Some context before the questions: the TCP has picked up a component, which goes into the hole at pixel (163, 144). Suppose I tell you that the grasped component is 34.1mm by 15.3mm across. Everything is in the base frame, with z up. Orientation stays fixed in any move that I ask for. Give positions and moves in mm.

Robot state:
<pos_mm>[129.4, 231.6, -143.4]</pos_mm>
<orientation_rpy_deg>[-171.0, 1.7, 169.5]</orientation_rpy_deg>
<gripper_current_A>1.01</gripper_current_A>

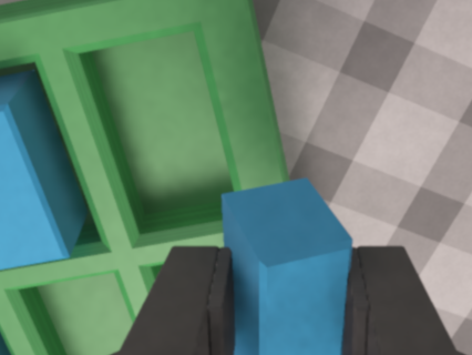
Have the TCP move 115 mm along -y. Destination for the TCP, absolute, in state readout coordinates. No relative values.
[129.4, 116.6, -143.4]
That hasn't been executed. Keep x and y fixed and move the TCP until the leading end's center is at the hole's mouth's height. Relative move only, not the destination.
[0.0, 0.0, -23.7]
